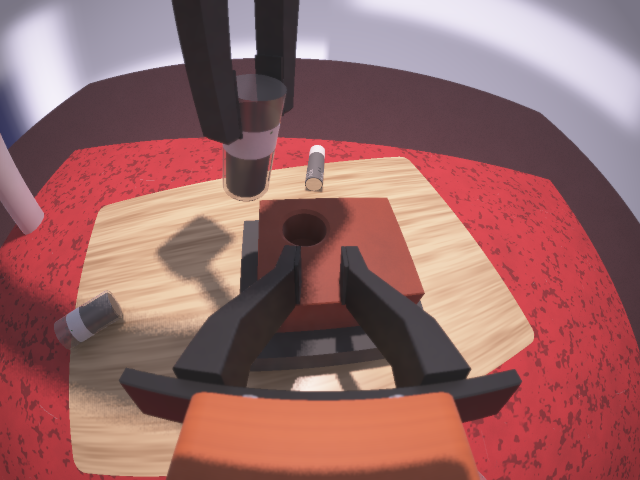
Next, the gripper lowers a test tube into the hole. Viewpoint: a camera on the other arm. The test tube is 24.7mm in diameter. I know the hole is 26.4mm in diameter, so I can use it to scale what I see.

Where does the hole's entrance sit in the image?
(304, 226)

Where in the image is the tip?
(245, 185)

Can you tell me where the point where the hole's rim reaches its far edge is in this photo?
(302, 211)

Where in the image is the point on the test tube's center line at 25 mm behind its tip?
(248, 148)

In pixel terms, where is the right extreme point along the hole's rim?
(326, 225)

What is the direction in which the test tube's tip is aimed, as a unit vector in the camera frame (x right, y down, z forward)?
[-0.25, 0.52, 0.82]

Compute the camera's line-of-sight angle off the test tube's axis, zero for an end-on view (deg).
44

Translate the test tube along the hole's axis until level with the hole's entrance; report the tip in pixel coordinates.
(250, 221)

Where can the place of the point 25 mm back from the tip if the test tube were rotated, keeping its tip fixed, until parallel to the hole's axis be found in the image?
(240, 144)

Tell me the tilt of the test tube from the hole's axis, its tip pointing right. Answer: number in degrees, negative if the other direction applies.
-9

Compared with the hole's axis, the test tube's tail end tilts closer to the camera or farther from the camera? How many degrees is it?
8° closer

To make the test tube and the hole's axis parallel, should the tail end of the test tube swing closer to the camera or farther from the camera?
Farther

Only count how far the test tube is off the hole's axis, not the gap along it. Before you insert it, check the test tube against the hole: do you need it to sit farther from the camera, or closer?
Closer

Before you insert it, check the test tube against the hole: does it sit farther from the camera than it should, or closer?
Farther
